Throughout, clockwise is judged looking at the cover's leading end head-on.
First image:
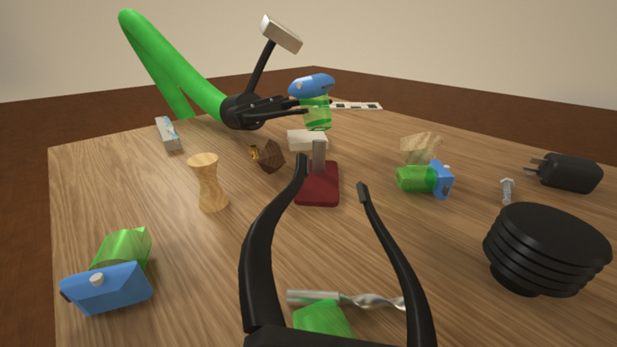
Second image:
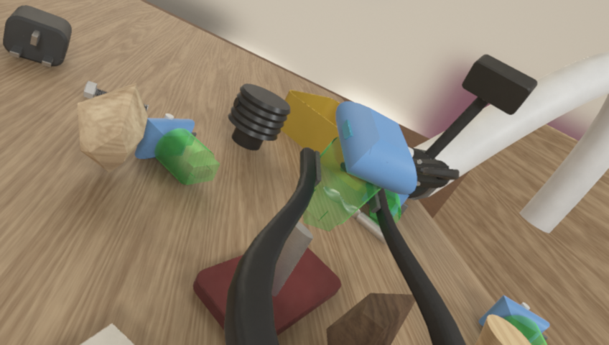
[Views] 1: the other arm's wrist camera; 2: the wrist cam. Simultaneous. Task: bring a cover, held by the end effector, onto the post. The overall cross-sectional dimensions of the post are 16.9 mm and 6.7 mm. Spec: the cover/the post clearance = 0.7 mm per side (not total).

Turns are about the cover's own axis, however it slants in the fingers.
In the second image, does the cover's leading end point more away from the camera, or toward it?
away
